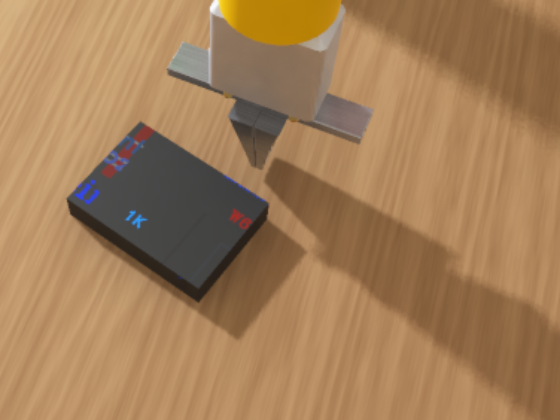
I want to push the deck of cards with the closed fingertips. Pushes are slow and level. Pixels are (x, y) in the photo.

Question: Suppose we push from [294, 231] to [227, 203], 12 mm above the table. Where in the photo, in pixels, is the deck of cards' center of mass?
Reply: [168, 208]

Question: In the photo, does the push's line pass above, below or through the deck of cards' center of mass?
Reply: Above it

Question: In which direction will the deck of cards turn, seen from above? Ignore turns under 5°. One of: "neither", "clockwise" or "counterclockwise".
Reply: counterclockwise
